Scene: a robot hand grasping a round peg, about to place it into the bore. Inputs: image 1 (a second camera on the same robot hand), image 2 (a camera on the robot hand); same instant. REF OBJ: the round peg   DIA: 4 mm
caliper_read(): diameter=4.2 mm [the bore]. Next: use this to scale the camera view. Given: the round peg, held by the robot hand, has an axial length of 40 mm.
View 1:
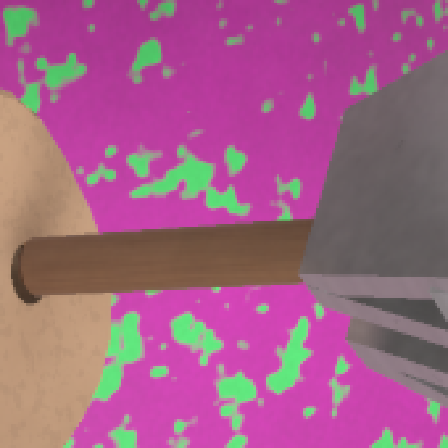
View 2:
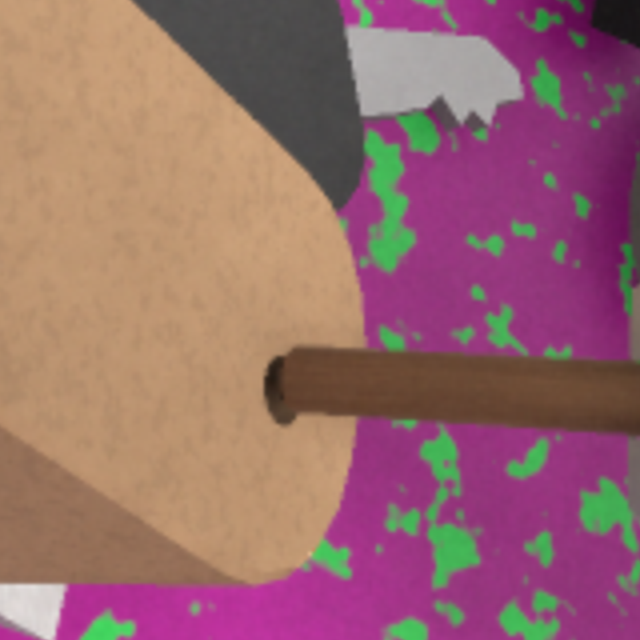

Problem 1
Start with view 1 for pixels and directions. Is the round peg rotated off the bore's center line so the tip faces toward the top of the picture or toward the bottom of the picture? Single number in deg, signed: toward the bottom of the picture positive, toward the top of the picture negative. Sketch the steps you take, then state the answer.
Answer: Tip at (28, 267)
10 mm back along its center line: (159, 259)
If it were straight, that would be at (149, 261)
The difference has a component of 1.5 px toward the top of the picture
At about 15.56 px/mm, that's 1.5 / 15.56 = 0.1 mm
Its tail end leans asin(0.1 / 10) = 1° that way, so its tip points toward the bottom of the picture
Answer: 1

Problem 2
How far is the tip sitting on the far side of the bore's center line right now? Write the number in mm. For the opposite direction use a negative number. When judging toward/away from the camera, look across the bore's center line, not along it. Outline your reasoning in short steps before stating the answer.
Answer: View 1: tip at (28, 267), bore at (29, 273)
View 2: tip at (287, 378), bore at (283, 390)
Let g be the gap along the axis, d the offset away from view 1's camera, and s the offset downward in view 1
s ≈ -0.4 mm
In view 1 it looks -0.1 mm out along the axis: 0.79 g + 0.61 d = -0.1
In view 2 it looks -0.7 mm across the axis (down is positive): 0.88 d + 0.48 s = -0.7
Solving: g = 0.3 mm, d = -0.6 mm
Answer: -0.6

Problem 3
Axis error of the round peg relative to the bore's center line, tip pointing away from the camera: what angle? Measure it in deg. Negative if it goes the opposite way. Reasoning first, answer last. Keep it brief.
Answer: Tip at (28, 267)
10 mm back along its center line: (159, 259)
If it were straight, that would be at (149, 261)
The difference has a component of 11.1 px further from the camera
At about 8.66 px/mm, that's 11.1 / 8.66 = 1.3 mm
Its tail end leans asin(1.3 / 10) = 7° that way, so its tip points nearer to the camera
Answer: -7
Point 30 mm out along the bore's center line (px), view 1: (443, 255)
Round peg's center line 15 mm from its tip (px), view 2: (527, 392)
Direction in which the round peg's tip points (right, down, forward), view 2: [-0.84, 0.02, 0.54]
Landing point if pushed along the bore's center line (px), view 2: (283, 378)
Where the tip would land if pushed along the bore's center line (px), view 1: (24, 267)

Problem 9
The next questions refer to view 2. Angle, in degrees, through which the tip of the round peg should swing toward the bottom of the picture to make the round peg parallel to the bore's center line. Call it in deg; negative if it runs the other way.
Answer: 6

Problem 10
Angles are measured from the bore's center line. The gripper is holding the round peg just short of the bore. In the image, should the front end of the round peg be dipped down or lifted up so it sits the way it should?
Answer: down
